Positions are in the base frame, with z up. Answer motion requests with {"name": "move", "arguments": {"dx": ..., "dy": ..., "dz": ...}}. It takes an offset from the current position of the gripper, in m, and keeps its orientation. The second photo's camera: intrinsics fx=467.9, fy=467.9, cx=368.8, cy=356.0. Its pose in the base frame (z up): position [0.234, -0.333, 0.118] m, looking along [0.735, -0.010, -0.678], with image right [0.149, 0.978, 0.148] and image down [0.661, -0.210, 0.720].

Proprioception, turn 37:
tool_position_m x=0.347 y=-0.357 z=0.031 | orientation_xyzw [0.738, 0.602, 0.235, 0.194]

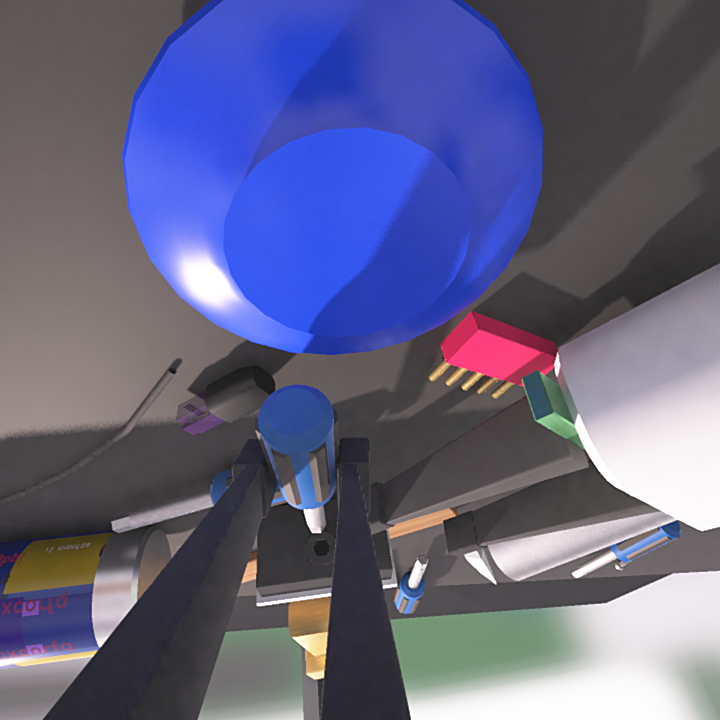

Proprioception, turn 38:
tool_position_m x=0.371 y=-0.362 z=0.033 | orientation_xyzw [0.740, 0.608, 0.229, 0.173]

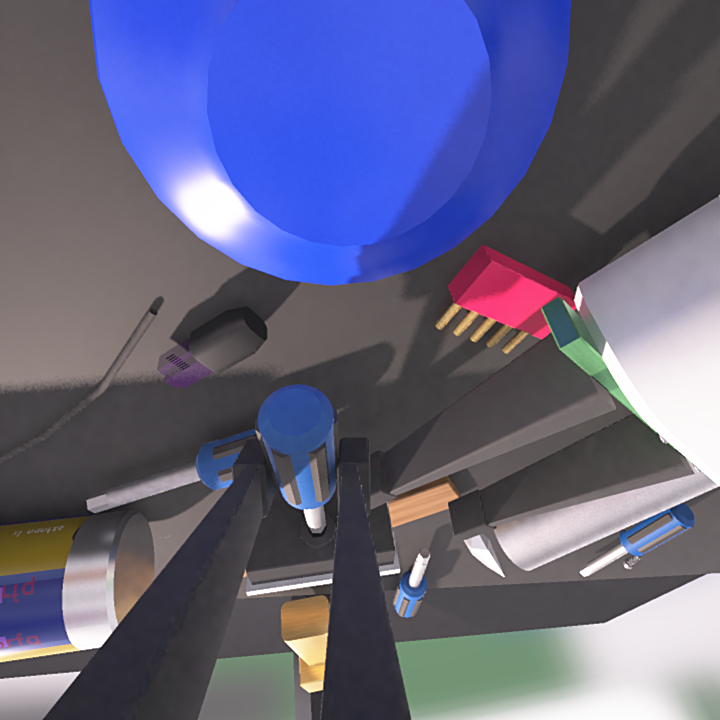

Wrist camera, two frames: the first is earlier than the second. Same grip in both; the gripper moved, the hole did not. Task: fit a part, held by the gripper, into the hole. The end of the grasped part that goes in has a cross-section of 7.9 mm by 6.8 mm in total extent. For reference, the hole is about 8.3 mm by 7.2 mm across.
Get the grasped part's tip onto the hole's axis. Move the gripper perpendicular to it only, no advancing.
{"name": "move", "arguments": {"dx": 0.000, "dy": 0.000, "dz": 0.001}}
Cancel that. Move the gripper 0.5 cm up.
{"name": "move", "arguments": {"dx": 0.000, "dy": 0.000, "dz": 0.005}}
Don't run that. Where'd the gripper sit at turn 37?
x=0.347 y=-0.357 z=0.031
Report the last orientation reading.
[0.740, 0.608, 0.229, 0.173]
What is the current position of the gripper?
x=0.371 y=-0.362 z=0.033
